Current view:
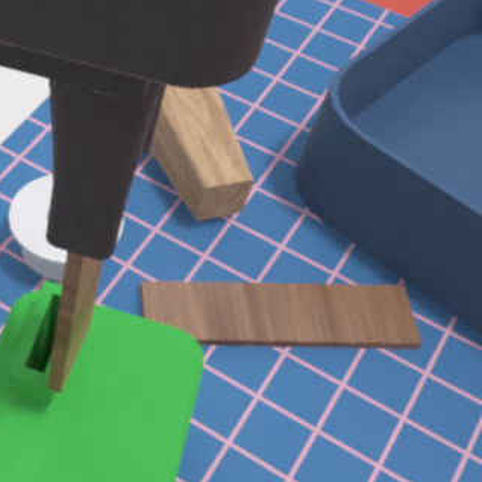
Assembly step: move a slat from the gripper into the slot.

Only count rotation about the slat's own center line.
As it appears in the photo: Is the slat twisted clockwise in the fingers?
yes

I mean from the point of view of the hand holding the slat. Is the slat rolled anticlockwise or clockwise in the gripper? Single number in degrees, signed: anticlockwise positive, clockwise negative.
-4

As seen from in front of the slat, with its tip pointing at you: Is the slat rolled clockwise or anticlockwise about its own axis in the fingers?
anticlockwise

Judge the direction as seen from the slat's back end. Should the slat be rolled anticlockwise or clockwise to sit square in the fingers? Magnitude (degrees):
4 degrees anticlockwise
